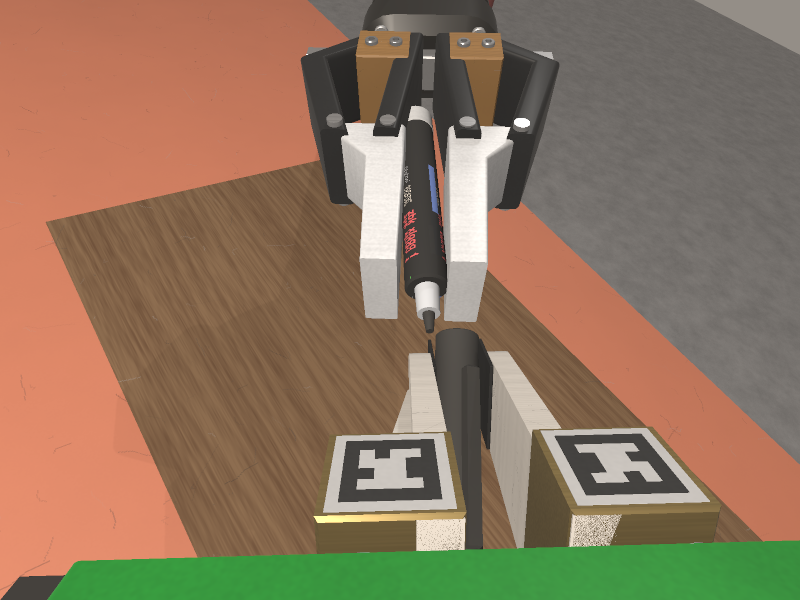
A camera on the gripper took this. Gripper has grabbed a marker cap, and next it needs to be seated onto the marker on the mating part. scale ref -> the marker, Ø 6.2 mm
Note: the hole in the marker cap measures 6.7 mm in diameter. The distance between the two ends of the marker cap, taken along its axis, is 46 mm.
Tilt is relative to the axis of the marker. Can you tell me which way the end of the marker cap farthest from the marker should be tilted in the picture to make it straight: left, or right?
Right
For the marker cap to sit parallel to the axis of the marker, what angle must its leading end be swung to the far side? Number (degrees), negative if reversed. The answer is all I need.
10
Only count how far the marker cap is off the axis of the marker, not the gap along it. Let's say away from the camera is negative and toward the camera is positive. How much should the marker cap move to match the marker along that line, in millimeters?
+1 mm
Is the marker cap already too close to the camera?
No
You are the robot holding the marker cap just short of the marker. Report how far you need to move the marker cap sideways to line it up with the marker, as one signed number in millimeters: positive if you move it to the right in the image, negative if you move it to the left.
-6 mm
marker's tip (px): (429, 331)
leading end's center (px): (457, 336)
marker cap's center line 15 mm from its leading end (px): (457, 398)
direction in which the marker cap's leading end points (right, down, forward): [0.05, -0.90, 0.44]
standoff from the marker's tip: 1 mm
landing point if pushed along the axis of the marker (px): (456, 332)
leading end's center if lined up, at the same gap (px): (430, 335)
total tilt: 12 degrees
